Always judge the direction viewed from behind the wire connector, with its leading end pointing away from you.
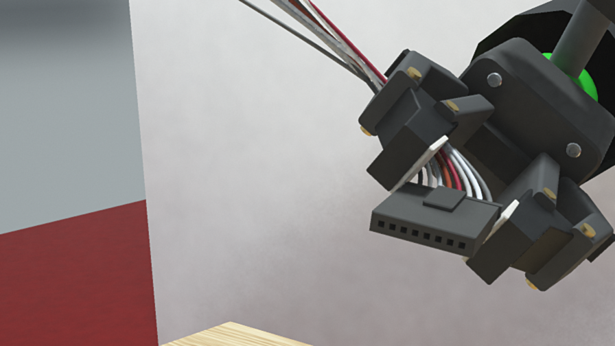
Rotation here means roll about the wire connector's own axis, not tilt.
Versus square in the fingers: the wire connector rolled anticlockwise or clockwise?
Clockwise
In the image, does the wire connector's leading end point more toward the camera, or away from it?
Toward
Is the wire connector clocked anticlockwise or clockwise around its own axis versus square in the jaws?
Clockwise
